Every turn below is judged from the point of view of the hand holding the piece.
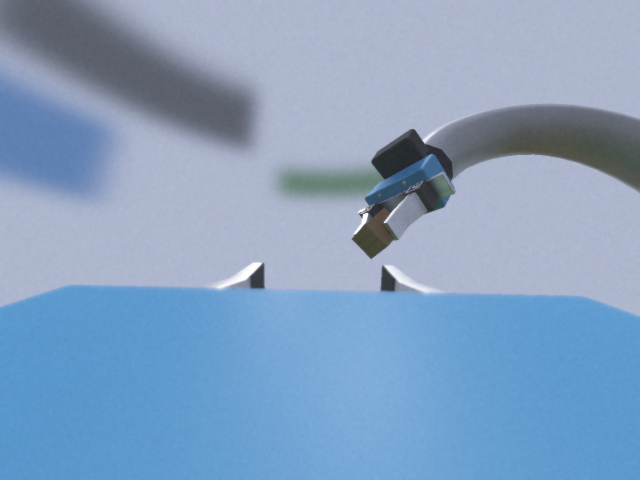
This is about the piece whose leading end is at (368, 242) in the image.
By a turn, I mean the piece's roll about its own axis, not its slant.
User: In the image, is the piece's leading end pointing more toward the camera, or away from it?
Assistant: Toward

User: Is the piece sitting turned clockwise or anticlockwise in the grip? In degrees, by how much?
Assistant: Clockwise, 18°
